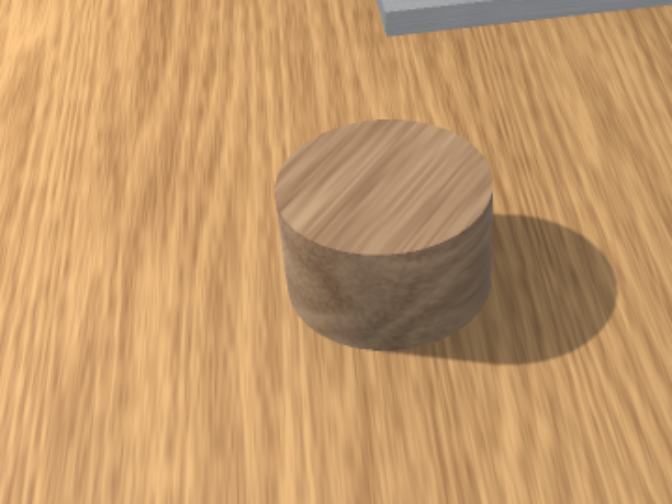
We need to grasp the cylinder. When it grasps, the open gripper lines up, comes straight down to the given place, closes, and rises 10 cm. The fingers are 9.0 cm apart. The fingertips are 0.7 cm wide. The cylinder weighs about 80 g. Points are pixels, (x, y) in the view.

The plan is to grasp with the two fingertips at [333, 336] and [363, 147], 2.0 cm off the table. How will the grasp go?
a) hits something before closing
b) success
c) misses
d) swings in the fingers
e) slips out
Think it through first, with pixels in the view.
Way in: clear.
The fingers overlap it by 1.9 cm from their tips.
Width at the pads: 6.3 cm
Once gripped, the pads press on it about 20° from head-on.
Weight: about 80 g
Center of mass: [386, 231], 1.2 cm horizontally from the middle of where it's gripped
The pads can hold that.
Answer: b
